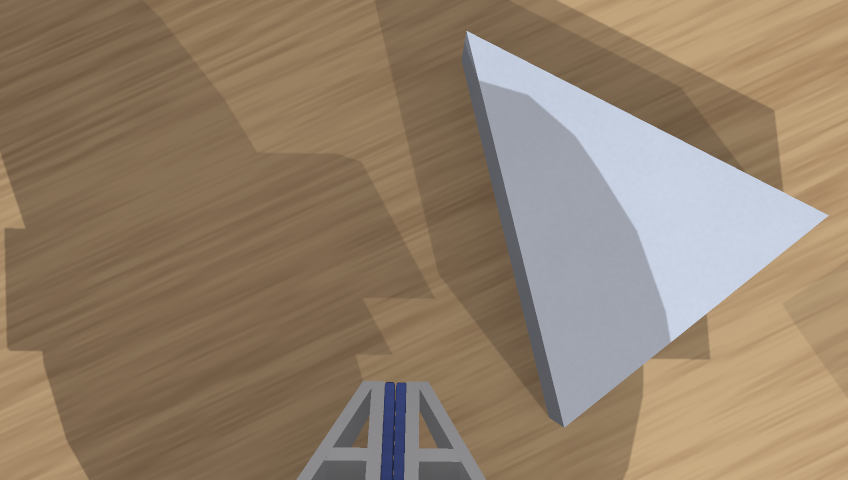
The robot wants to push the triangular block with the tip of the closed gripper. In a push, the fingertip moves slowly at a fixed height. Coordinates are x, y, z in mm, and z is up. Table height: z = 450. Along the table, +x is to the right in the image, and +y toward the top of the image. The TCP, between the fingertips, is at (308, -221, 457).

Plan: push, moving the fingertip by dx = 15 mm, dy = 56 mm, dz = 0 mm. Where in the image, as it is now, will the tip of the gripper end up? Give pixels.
(478, 80)

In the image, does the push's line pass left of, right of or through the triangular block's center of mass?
Left of it

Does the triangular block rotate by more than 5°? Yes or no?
Yes
